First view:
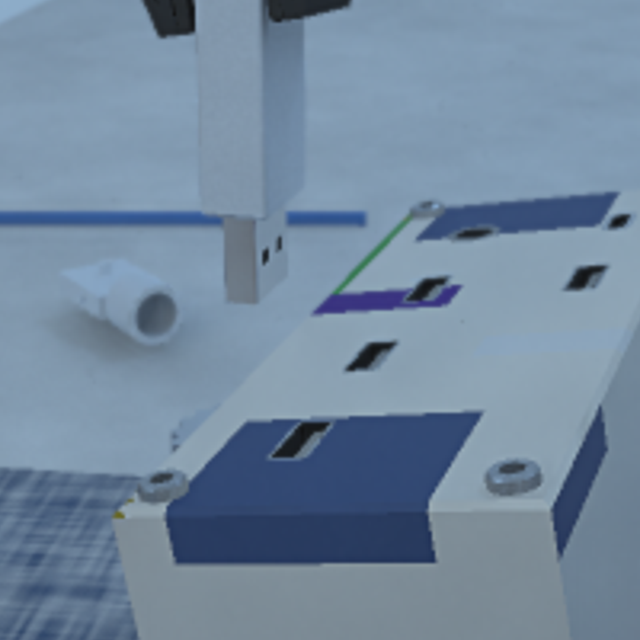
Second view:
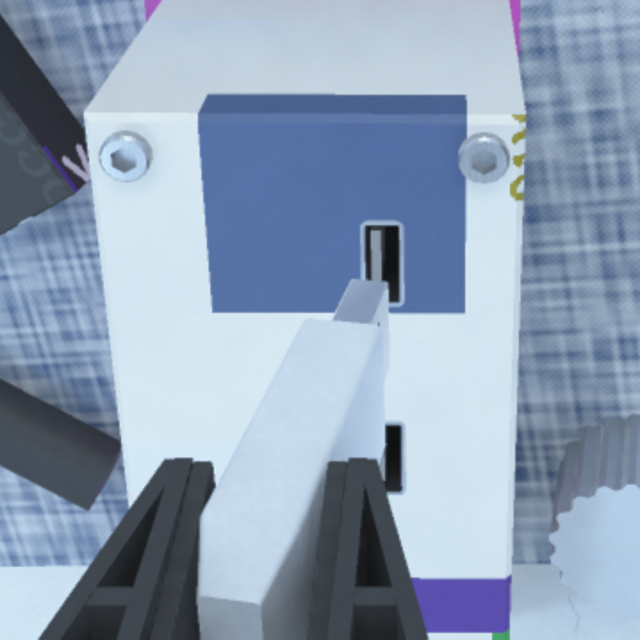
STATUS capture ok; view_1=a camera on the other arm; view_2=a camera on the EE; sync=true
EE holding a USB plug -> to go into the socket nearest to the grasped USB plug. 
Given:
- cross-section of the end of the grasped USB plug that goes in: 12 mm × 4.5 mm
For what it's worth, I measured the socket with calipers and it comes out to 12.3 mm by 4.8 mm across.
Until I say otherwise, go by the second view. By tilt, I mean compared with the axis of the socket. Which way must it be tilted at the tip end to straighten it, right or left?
left
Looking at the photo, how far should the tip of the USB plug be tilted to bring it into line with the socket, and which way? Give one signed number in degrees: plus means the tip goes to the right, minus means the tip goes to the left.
-10°
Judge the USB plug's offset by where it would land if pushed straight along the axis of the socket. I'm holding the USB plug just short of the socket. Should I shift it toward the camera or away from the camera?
I should shift it away from the camera.
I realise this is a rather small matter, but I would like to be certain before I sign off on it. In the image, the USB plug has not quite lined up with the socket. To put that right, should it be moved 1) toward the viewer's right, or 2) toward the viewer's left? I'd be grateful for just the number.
1
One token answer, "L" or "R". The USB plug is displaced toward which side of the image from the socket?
L
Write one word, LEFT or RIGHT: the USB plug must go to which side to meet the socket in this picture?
RIGHT
